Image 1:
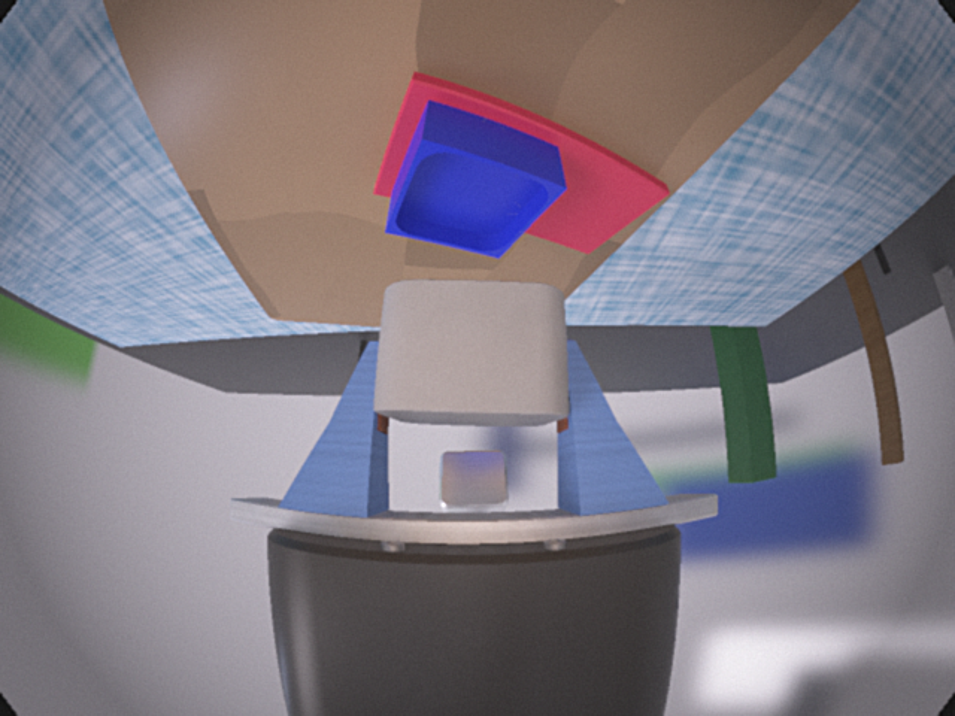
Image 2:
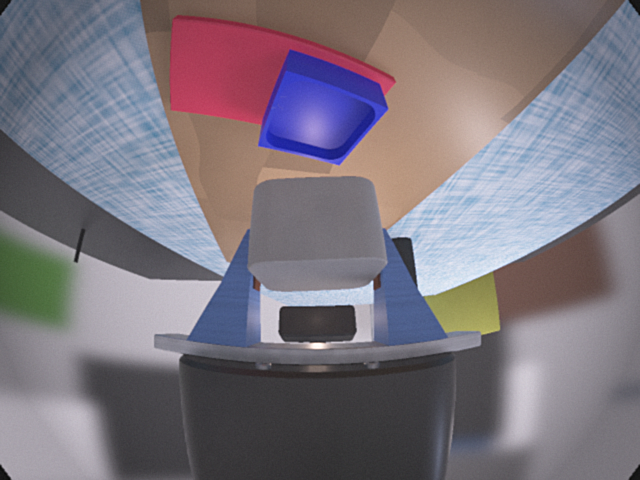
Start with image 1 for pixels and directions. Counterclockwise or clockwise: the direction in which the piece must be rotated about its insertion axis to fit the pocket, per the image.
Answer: clockwise

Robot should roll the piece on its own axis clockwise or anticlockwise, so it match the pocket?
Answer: clockwise

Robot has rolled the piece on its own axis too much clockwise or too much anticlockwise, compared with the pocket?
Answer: anticlockwise

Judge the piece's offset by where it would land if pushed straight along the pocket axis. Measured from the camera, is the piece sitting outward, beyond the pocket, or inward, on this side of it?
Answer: Inward

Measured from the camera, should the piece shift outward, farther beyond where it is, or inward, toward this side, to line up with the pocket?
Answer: Outward

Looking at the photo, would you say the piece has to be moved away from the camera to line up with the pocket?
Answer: Yes

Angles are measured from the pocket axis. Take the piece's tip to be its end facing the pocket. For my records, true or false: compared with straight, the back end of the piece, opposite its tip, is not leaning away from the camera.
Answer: False

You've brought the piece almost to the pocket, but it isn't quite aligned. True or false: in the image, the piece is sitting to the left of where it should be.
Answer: False

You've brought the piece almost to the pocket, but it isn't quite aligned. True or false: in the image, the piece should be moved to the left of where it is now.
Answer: True

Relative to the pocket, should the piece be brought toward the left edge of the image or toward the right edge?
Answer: It should be brought toward the left edge.
